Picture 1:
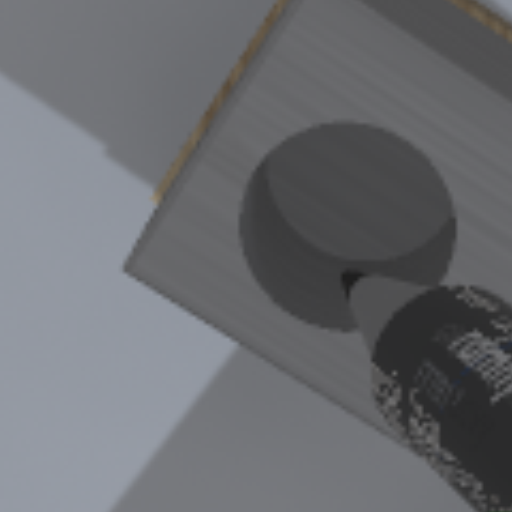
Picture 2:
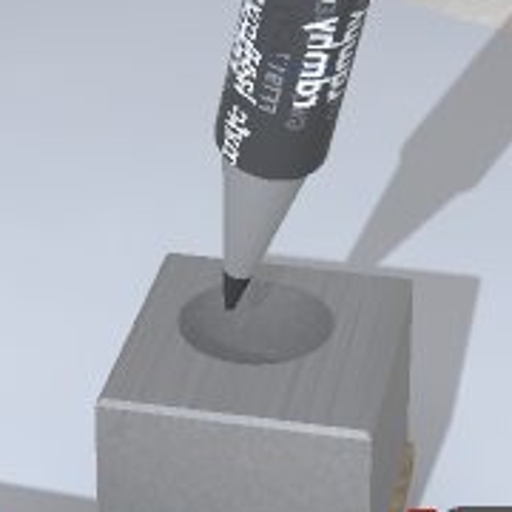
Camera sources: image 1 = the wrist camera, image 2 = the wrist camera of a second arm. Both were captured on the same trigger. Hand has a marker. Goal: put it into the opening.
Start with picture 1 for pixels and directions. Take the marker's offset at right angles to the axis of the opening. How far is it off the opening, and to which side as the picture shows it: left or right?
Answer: 1.4 mm to the right
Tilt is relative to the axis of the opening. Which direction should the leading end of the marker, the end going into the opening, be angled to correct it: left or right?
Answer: right
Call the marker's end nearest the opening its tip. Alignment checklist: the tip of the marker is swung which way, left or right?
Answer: left
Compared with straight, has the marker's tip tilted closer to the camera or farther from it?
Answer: Farther from the camera.
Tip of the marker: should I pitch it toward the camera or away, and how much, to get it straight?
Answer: Toward, 8°
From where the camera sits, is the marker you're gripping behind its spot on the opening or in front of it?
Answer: Behind
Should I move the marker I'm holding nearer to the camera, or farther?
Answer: I should move it nearer.
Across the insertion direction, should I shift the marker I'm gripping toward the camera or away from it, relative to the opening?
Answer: I should shift it toward the camera.
